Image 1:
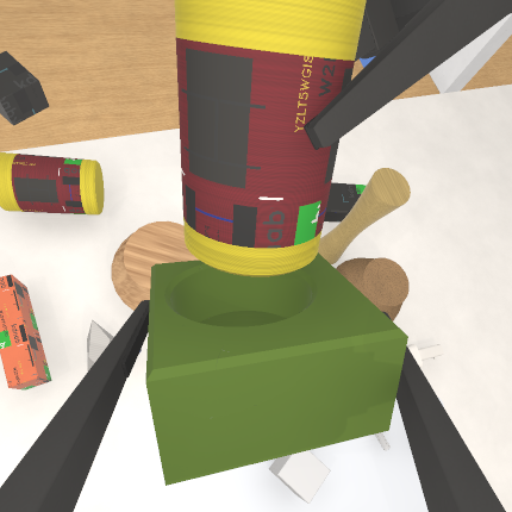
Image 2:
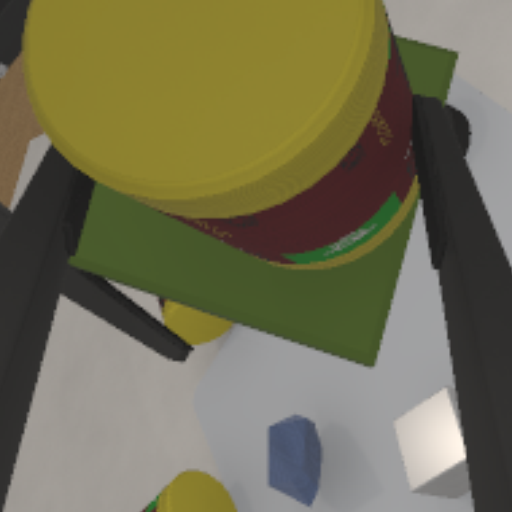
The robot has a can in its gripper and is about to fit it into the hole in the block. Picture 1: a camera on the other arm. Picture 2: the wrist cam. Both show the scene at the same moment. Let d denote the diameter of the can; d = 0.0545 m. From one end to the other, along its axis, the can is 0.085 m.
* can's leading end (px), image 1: [252, 243]
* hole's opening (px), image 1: [242, 286]
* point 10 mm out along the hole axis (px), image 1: [241, 263]
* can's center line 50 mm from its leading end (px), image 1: [262, 112]
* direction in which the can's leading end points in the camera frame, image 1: [-0.11, 0.82, 0.56]
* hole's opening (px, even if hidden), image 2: [293, 138]
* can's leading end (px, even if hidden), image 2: [311, 154]
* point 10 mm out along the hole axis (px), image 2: [290, 127]
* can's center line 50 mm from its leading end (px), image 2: [253, 87]
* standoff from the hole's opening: 15.3 mm
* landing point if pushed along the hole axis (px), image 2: [314, 169]
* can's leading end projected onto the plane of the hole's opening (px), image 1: [253, 276]
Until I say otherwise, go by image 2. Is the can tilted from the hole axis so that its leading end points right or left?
right
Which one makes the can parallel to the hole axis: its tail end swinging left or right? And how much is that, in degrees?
right, 9.5°
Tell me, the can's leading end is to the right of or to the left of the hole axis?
right
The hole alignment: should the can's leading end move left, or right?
left
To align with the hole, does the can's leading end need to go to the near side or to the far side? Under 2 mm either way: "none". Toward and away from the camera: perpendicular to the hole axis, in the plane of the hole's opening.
far side
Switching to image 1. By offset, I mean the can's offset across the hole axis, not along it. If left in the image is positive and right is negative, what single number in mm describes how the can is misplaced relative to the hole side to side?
-4.6 mm
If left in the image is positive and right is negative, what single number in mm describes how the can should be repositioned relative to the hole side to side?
+4.6 mm
